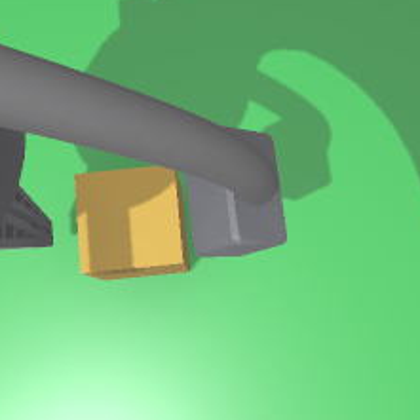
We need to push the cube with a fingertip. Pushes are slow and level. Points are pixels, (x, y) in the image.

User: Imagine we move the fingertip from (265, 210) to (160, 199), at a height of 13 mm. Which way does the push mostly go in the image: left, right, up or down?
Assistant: left

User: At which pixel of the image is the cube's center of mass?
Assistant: (136, 226)

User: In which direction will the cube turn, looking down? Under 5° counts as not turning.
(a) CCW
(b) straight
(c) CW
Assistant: a
